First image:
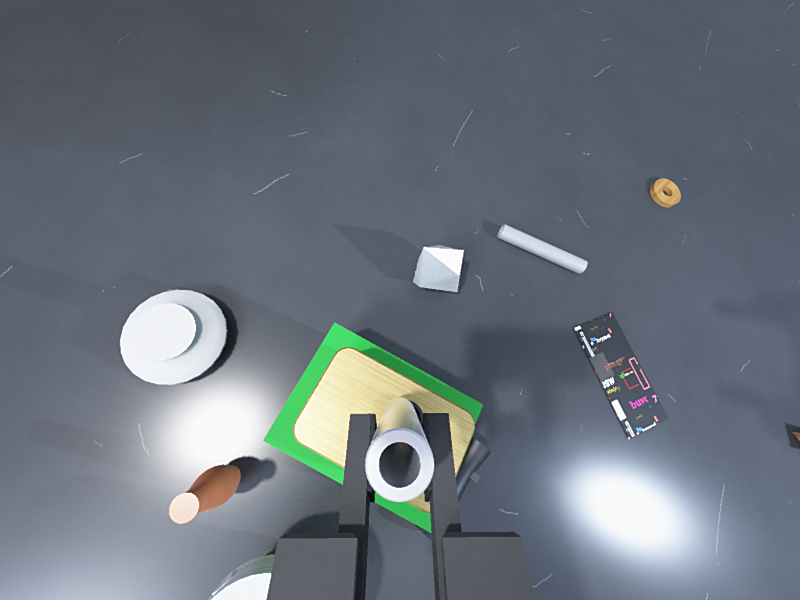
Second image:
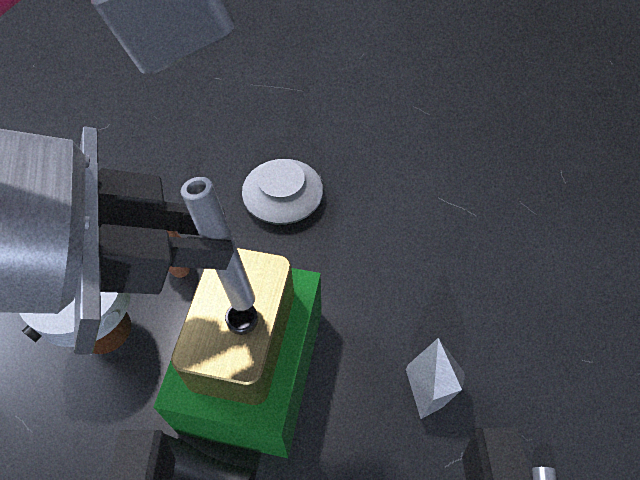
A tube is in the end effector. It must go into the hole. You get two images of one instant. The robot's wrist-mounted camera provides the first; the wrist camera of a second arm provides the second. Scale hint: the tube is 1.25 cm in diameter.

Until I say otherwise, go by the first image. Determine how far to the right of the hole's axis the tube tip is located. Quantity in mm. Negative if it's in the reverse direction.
-4.1
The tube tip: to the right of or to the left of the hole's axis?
left
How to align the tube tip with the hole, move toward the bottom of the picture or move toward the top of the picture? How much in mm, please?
down, 2.9 mm
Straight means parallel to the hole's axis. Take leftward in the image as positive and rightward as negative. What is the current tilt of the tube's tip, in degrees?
-9.1°
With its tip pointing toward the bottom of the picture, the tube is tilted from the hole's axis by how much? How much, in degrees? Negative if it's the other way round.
-4.3
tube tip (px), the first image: (399, 413)
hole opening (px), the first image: (405, 419)
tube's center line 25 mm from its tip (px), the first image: (399, 422)
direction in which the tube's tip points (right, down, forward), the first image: [0.00, 0.21, 0.98]
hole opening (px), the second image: (241, 315)
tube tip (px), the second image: (242, 299)
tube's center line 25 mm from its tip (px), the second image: (230, 268)
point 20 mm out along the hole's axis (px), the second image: (235, 297)
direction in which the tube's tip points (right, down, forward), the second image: [0.13, 0.64, 0.76]
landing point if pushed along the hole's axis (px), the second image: (245, 307)
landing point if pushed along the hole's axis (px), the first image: (396, 412)
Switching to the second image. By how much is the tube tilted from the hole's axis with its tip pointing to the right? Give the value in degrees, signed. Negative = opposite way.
+3.8
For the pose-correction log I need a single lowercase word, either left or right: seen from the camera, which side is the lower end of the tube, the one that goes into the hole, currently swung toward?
right
